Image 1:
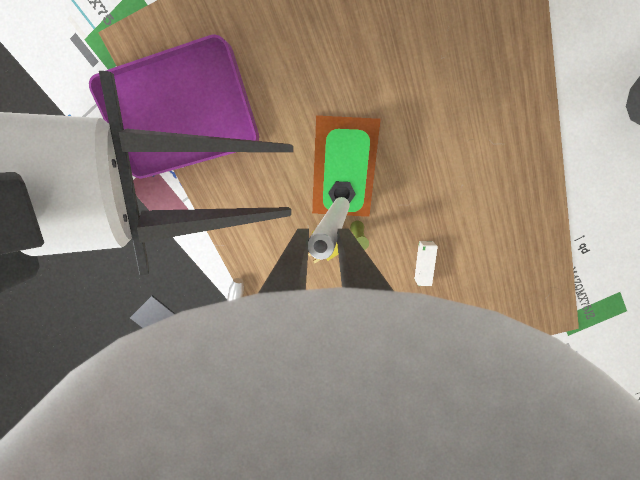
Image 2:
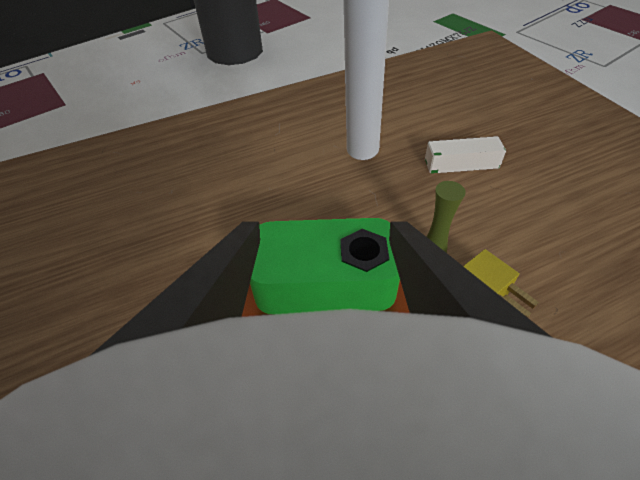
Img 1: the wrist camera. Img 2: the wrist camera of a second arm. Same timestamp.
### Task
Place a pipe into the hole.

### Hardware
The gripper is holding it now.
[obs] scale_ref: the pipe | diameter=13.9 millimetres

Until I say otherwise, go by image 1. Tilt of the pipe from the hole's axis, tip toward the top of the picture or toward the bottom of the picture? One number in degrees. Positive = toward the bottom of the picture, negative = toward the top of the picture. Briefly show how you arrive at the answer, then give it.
Tip at (341, 205)
50 mm back along its center line: (334, 218)
If it were straight, that would be at (343, 222)
The difference has a component of 3.3 px toward the top of the picture
At about 1.39 px/mm, that's 3.3 / 1.39 = 2.4 mm
Its back end leans asin(2.4 / 50) = 3° that way, so its tip points toward the bottom of the picture
Answer: 3
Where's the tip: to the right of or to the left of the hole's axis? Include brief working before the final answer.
Tip at (341, 205), hole at (341, 193)
Gap along the axis ≈ 72.5 mm
Pushed straight in, it lands at (339, 189)
Its miss has a component of 2.6 px left
Scale that way ≈ 0.91 px/mm
Offset = 2.6 / 0.91 = 2.9 mm
Answer: left
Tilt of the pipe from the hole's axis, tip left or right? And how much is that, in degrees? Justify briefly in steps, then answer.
Tip at (341, 205)
50 mm back along its center line: (334, 218)
If it were straight, that would be at (343, 222)
The difference has a component of 9.2 px left
At about 1.45 px/mm, that's 9.2 / 1.45 = 6.3 mm
Its back end leans asin(6.3 / 50) = 7° that way, so its tip points right
Answer: right, 7 deg
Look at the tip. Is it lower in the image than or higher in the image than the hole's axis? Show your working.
Tip at (341, 205), hole at (341, 193)
Gap along the axis ≈ 72.5 mm
Pushed straight in, it lands at (339, 189)
Its miss has a component of 4.2 px toward the top of the picture
Scale that way ≈ 0.91 px/mm
Offset = 4.2 / 0.91 = 4.6 mm
Answer: higher
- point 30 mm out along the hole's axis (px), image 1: (342, 199)
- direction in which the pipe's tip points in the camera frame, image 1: [0.17, -0.30, 0.94]
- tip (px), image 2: (362, 147)
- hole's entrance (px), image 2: (364, 248)
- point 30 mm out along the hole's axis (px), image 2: (367, 211)
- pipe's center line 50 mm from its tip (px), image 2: (365, 38)
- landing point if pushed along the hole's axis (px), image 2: (356, 253)
